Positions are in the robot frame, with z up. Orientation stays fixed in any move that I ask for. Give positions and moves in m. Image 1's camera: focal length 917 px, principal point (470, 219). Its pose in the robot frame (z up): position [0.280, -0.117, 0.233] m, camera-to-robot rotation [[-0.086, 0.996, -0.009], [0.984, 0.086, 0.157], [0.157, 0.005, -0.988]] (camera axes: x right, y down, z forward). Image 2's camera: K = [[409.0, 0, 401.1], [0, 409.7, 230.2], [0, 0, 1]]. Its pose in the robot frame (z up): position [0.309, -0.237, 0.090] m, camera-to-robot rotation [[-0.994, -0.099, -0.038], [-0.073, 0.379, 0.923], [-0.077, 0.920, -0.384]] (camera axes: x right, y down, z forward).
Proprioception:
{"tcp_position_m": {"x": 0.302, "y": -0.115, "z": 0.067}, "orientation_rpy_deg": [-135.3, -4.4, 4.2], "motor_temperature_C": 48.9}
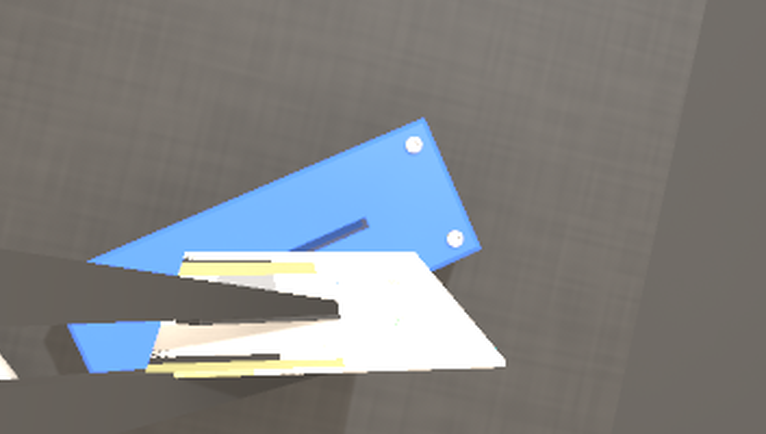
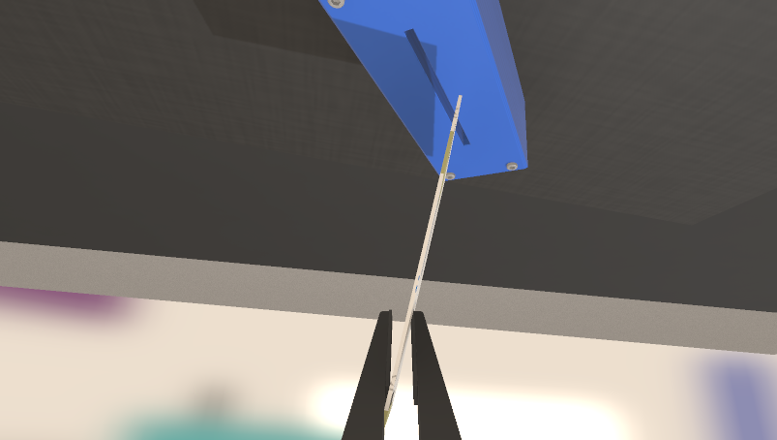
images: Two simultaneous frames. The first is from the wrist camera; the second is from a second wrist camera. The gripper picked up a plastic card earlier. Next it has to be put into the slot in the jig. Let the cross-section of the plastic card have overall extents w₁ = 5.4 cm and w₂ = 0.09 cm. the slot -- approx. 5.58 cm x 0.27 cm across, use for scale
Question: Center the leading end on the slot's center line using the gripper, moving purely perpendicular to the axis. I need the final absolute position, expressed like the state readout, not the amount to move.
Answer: {"x": 0.307, "y": -0.124, "z": 0.067}

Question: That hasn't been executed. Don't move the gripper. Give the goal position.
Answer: {"x": 0.302, "y": -0.115, "z": 0.067}
